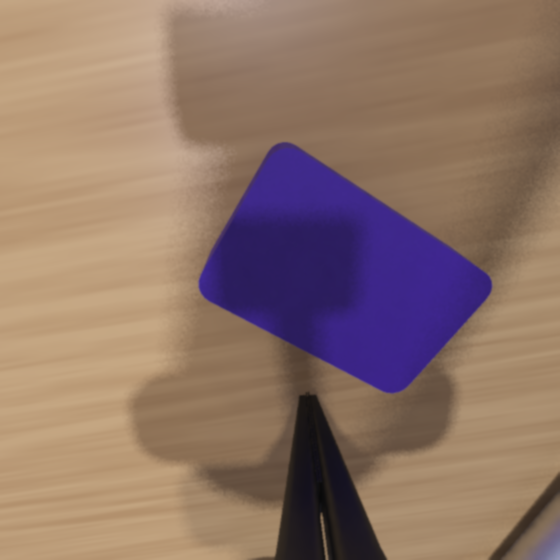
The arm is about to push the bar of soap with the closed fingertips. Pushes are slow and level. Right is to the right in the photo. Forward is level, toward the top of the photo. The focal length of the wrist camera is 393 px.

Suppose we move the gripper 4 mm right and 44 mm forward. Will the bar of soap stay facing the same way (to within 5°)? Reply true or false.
true

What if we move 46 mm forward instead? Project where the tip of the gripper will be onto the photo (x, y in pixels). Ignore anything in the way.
(311, 299)

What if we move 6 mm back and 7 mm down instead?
(305, 406)
